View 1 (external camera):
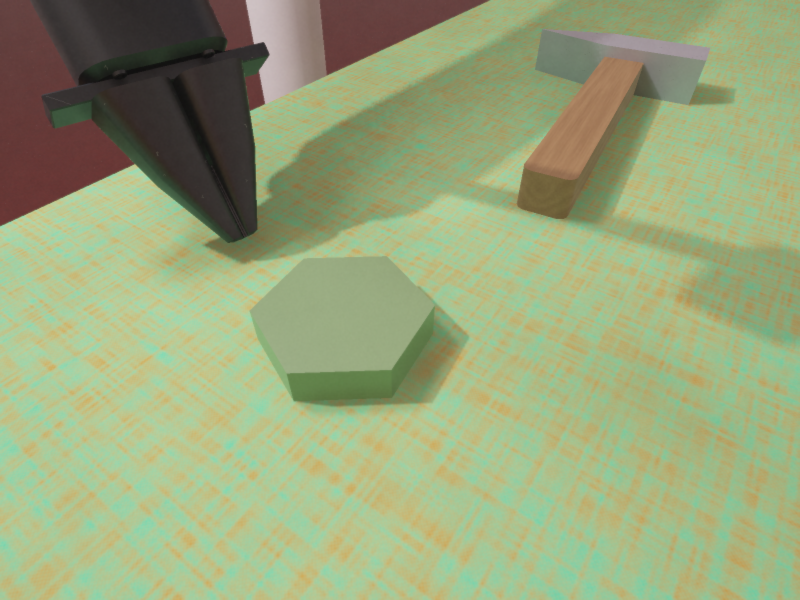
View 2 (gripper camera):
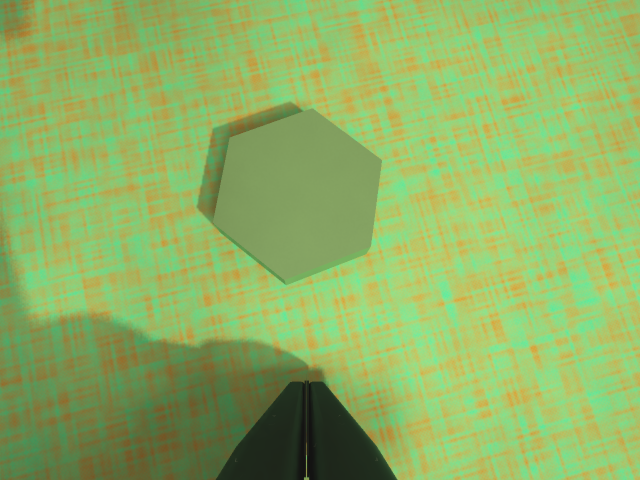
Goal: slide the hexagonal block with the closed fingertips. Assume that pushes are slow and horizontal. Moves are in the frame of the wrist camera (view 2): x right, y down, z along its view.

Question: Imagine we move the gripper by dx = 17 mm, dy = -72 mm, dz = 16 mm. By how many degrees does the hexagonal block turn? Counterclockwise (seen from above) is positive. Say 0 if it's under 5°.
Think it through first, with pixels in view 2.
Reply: The push goes from (306, 390) to (353, 183).
In view 2, it goes mostly up.
The center of mass is at (299, 196).
The push's line passes right of the center of mass.
Pushing up, right of the center of mass, turns it counterclockwise.
Answer: 36
